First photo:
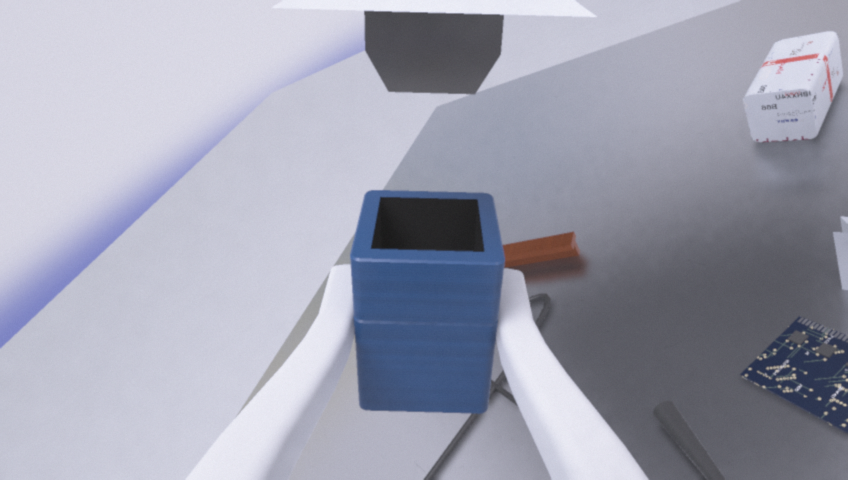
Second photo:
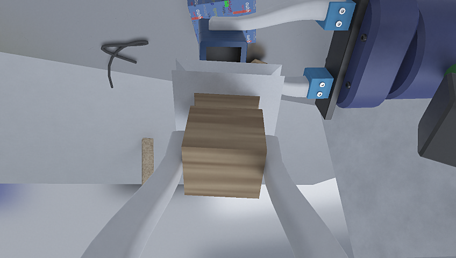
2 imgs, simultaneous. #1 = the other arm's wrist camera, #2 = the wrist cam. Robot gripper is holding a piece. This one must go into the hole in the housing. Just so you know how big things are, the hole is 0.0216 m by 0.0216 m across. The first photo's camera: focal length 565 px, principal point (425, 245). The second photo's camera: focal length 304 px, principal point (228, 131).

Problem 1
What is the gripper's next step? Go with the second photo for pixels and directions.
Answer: Swing the piece's tail end 7° right, pivoting on its tip. Then slide it straight in.

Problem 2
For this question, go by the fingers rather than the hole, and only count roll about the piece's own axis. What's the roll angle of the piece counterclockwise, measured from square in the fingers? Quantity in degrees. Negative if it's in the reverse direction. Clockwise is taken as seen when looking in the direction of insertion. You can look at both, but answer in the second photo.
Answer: 0

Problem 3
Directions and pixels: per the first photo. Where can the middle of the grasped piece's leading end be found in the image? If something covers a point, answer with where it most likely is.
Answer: (431, 86)

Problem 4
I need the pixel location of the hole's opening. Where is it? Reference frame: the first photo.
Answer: (428, 222)

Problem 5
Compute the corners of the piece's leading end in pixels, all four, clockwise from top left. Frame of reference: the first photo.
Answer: (394, 78), (470, 80), (475, 94), (388, 92)

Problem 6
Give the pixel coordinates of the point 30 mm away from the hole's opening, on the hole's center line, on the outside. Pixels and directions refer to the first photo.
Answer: (432, 74)

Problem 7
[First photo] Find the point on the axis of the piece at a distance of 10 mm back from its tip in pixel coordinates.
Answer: (433, 26)

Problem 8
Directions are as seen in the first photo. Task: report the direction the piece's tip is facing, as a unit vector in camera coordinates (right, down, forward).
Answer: [-0.03, 0.91, 0.42]

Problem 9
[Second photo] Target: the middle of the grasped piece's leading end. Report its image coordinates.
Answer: (227, 85)

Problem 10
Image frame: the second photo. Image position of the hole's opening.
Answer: (223, 63)

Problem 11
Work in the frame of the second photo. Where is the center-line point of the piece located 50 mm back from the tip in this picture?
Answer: (224, 143)

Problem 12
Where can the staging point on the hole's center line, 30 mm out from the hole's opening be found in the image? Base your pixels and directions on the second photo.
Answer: (228, 87)

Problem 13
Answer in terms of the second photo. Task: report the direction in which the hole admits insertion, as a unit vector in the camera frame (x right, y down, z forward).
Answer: [-0.10, -0.62, 0.77]

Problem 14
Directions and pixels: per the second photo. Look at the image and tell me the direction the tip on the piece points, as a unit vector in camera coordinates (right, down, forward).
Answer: [0.02, -0.62, 0.78]

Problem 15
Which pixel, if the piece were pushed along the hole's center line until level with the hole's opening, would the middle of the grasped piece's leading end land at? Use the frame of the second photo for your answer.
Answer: (223, 63)

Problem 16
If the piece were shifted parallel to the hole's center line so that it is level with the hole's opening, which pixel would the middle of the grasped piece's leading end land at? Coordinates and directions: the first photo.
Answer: (428, 222)
